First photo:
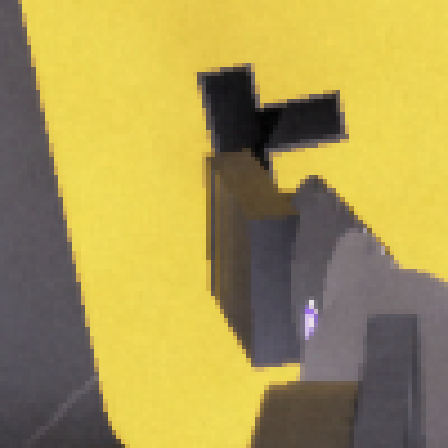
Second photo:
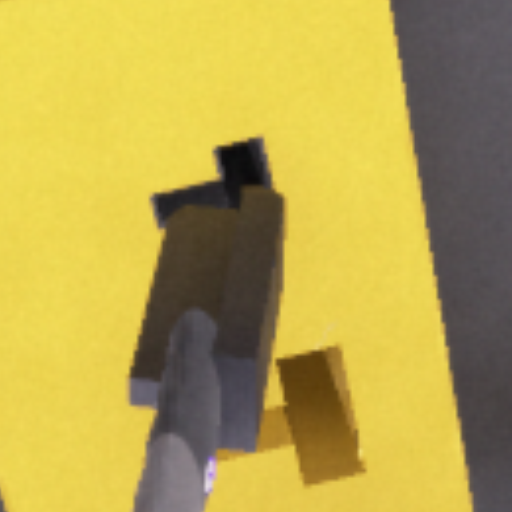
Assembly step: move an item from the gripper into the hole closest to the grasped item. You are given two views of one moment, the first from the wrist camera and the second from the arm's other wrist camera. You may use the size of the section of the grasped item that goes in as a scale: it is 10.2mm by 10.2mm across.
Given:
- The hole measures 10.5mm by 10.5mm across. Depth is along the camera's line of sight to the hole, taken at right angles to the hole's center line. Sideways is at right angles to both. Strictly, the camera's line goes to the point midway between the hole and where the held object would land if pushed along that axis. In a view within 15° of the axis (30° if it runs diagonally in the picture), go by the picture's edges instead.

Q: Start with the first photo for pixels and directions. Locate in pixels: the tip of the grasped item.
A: (265, 207)

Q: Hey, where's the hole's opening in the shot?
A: (276, 127)

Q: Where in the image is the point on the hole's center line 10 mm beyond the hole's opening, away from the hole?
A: (260, 162)

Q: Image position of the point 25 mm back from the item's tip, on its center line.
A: (330, 295)

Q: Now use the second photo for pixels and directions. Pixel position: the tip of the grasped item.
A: (229, 219)

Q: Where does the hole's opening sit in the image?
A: (213, 198)

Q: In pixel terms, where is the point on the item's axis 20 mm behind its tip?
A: (197, 374)

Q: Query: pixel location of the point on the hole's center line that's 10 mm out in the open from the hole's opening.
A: (233, 264)

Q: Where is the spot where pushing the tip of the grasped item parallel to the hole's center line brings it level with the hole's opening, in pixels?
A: (212, 164)

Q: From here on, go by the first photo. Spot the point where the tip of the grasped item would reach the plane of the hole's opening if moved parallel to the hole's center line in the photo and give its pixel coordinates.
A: (279, 175)

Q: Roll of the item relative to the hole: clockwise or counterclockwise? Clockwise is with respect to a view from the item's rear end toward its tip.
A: clockwise

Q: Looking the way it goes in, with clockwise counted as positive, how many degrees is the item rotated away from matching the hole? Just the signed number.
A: +10.0

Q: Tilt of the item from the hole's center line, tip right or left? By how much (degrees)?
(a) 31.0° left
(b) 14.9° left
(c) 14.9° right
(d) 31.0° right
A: b

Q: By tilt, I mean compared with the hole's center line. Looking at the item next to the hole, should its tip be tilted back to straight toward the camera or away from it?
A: Its tip should be tilted back toward the camera.

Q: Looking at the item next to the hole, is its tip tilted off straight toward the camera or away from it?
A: Its tip is tilted off away from the camera.

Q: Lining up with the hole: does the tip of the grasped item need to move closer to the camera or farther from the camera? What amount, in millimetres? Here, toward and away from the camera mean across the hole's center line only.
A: 4 mm closer

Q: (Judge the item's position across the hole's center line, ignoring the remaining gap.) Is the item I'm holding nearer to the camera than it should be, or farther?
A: It's farther than it should be.
